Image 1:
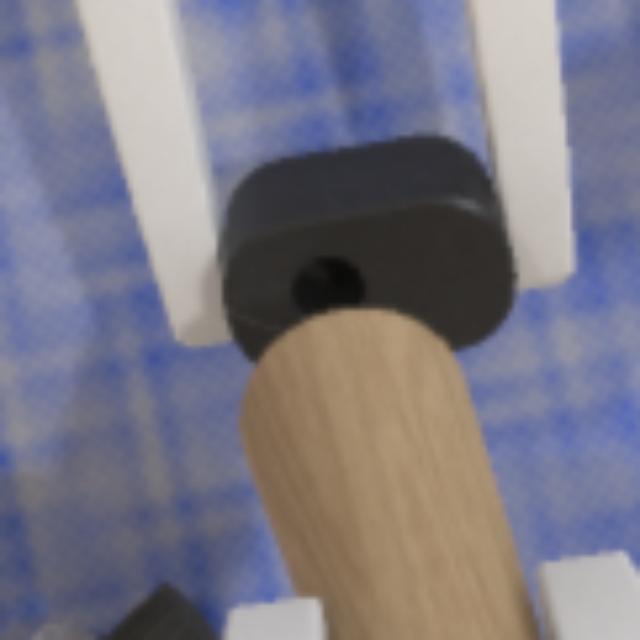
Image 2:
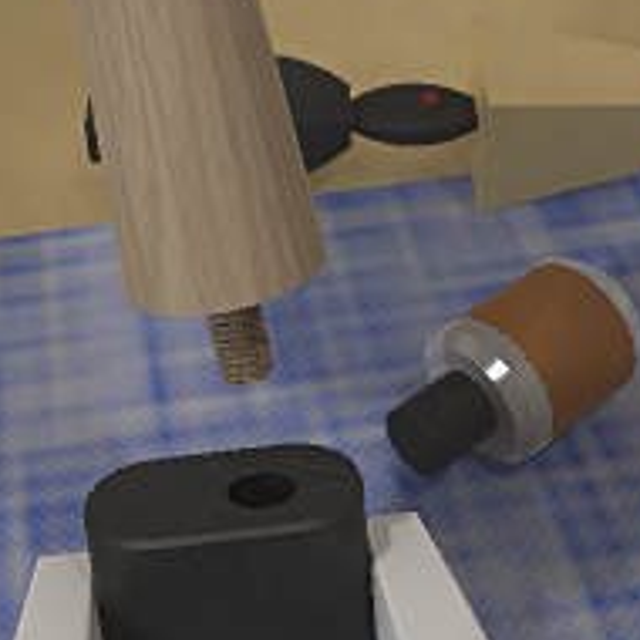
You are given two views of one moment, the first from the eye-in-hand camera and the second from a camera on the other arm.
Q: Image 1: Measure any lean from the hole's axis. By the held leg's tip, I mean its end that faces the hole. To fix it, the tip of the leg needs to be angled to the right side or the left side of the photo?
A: It needs to be angled to the right side.

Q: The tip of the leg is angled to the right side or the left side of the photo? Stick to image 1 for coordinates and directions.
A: It is angled to the left side.

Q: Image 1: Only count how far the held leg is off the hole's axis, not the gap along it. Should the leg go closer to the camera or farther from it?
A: Closer

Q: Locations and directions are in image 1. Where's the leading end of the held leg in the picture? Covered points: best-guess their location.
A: (337, 364)

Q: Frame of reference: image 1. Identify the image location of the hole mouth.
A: (329, 291)

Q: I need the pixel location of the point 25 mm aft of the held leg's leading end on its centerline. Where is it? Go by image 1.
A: (376, 479)

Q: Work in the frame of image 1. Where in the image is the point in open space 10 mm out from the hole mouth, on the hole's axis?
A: (332, 331)

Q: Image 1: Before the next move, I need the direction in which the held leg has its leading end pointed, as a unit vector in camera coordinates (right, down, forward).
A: [-0.13, -0.23, 0.96]

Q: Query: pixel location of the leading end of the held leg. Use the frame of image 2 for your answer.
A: (248, 374)

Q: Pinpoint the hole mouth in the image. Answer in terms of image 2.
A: (261, 487)

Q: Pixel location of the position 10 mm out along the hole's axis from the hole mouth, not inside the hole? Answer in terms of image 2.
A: (251, 404)

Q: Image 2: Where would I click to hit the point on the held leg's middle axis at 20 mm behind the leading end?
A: (209, 200)

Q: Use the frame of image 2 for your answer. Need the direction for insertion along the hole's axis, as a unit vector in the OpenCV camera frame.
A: [0.11, 0.94, 0.31]

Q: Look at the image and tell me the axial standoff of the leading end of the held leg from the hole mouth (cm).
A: 1.2

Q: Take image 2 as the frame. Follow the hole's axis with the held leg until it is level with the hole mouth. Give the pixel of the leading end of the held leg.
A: (259, 475)

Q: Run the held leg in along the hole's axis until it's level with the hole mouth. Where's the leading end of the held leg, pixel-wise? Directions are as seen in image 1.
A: (333, 314)

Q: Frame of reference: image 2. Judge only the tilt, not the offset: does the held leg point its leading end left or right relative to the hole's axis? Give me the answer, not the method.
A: Right

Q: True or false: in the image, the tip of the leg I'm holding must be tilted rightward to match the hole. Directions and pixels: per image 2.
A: False
